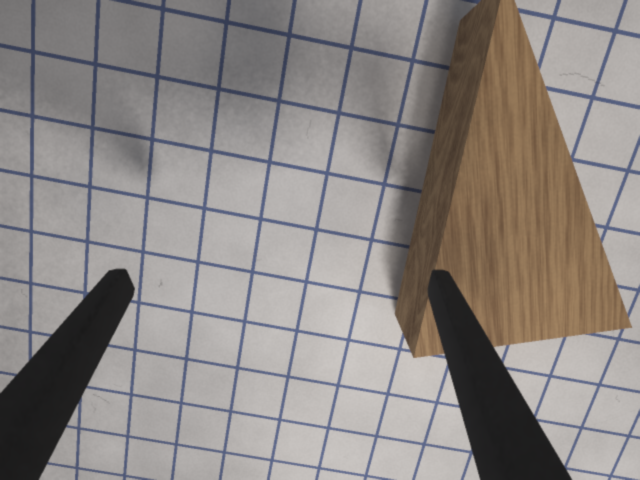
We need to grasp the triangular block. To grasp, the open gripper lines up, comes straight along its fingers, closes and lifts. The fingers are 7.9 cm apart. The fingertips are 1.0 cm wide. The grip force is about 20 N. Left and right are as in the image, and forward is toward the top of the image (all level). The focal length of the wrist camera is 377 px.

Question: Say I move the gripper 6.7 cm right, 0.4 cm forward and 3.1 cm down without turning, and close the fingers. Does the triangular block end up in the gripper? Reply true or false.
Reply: true
